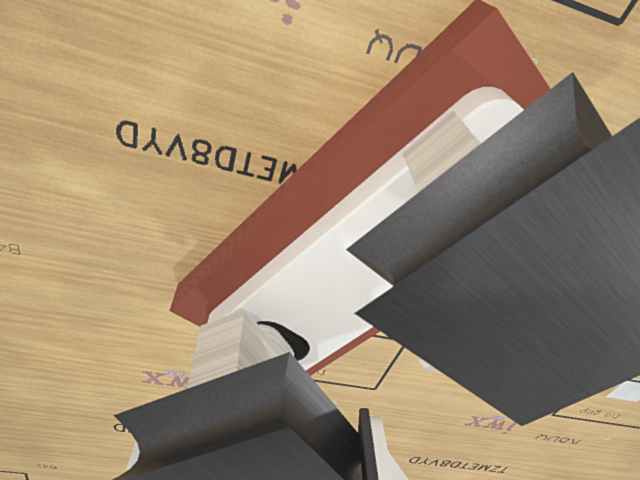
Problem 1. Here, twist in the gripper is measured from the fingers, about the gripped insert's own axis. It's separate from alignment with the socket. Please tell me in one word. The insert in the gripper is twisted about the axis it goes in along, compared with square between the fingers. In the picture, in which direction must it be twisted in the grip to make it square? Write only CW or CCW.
CW
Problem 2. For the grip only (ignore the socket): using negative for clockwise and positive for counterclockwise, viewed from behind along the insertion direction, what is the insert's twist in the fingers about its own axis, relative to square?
24°
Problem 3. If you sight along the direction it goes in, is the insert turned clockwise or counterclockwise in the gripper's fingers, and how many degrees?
Counterclockwise, 24 degrees
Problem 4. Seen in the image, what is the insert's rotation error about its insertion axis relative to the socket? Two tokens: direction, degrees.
clockwise 20
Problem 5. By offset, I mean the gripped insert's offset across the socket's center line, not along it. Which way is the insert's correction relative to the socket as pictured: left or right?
Right
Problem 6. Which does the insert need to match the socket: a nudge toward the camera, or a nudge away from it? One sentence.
It needs a nudge away from the camera.
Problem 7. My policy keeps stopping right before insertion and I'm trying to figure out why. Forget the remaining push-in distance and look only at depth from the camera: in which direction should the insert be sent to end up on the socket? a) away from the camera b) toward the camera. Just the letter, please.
a
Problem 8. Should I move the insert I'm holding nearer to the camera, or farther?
I should move it farther.
